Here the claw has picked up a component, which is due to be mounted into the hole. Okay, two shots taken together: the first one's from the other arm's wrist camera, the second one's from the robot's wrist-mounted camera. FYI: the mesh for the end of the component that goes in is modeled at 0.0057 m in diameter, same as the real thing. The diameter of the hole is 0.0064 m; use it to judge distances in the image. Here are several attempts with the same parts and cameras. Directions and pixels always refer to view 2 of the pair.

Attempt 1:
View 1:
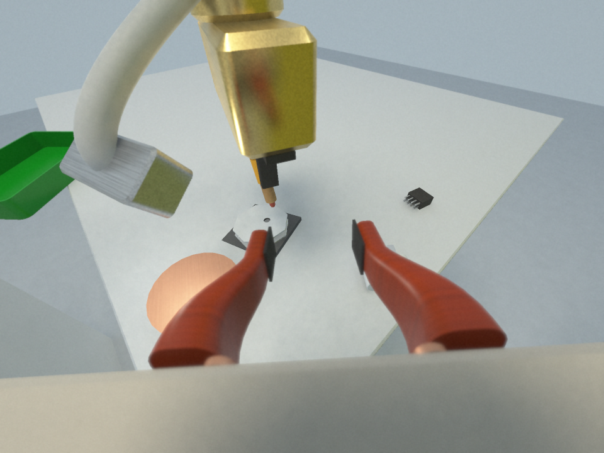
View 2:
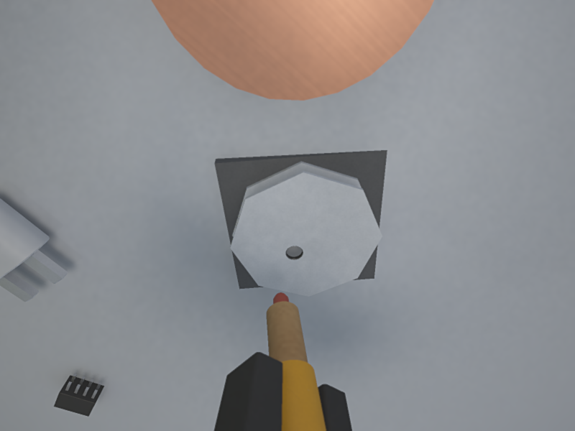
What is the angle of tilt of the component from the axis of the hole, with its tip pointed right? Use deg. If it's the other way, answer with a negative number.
-4
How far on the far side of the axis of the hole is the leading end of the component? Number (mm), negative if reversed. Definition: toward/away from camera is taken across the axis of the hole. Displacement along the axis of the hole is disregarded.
7.2
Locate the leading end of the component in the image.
[280, 296]

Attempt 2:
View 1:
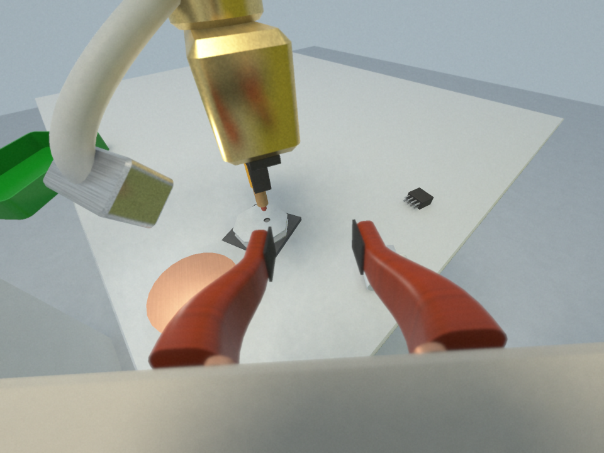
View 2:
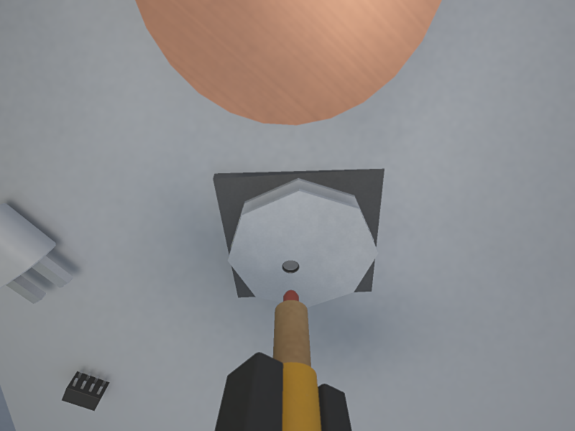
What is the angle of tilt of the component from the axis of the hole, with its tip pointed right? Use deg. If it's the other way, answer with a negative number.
0
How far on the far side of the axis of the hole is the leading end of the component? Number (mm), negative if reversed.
0.0
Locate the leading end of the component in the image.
[290, 293]

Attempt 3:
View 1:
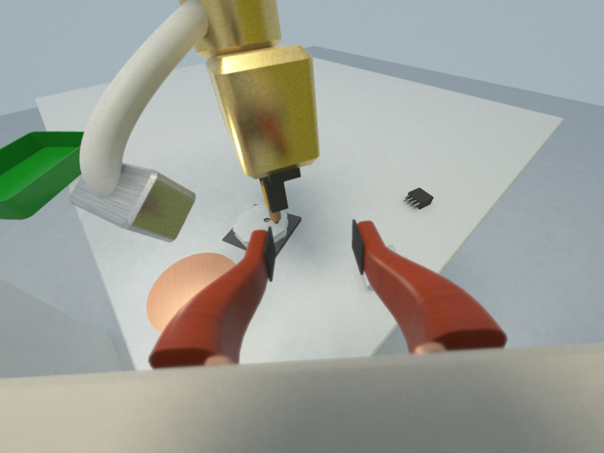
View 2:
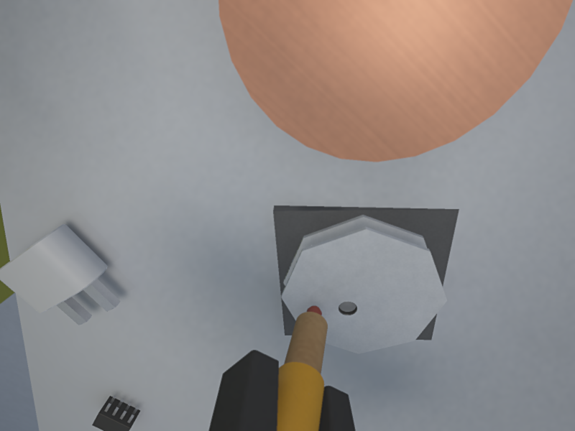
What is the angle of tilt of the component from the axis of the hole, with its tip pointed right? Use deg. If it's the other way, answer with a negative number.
6
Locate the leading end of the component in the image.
[314, 309]

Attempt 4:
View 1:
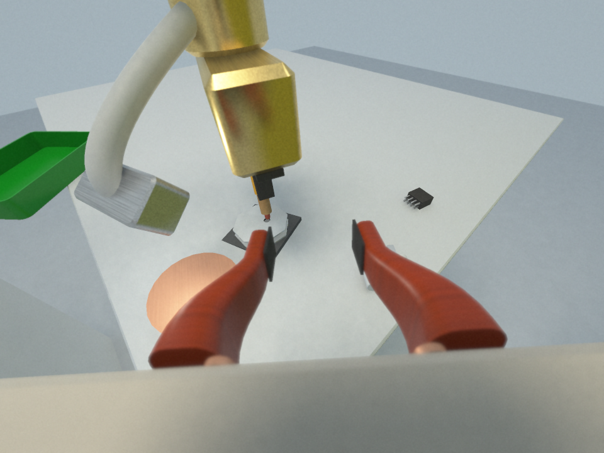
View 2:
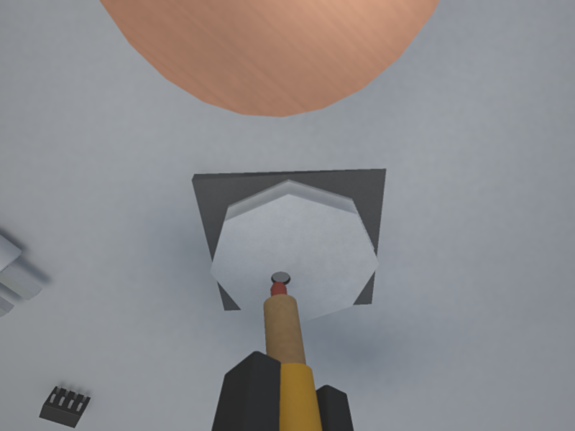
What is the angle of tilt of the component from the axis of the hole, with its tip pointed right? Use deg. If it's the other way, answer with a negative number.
-6
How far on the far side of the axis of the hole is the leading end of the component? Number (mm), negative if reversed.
1.2
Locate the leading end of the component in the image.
[278, 285]

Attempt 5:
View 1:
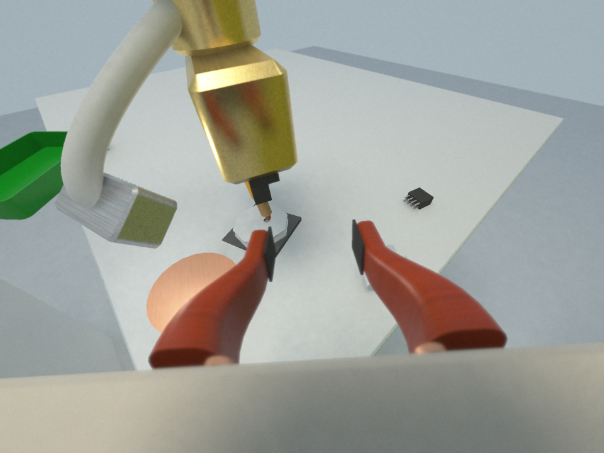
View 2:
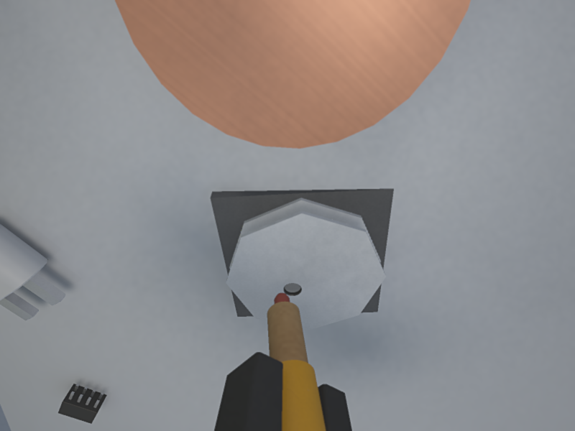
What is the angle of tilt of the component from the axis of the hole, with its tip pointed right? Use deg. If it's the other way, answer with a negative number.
-6
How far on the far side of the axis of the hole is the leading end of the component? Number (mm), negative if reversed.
-0.8
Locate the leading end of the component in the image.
[281, 296]

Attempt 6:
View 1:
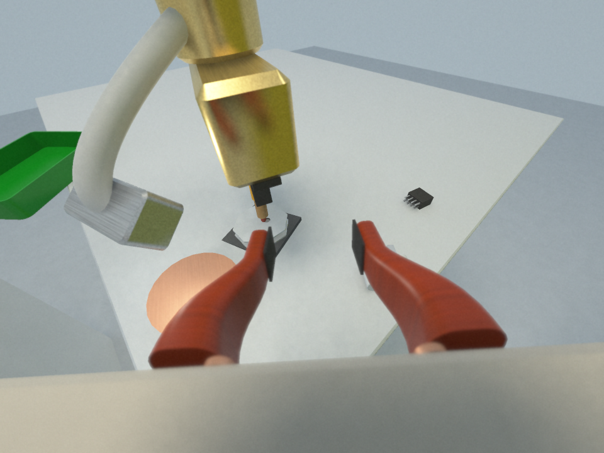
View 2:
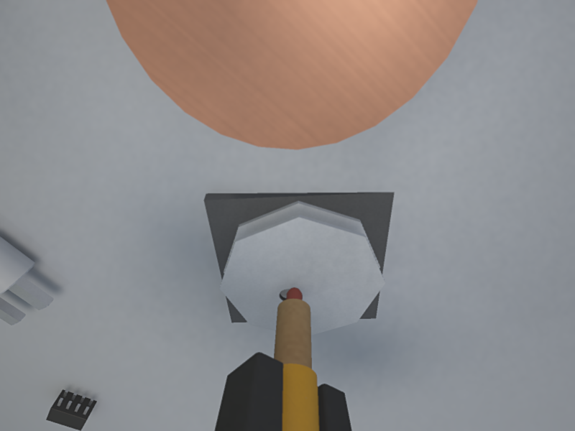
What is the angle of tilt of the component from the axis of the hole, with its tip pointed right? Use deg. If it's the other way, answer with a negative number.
2
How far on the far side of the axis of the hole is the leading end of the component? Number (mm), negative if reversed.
-2.6
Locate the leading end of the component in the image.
[294, 291]
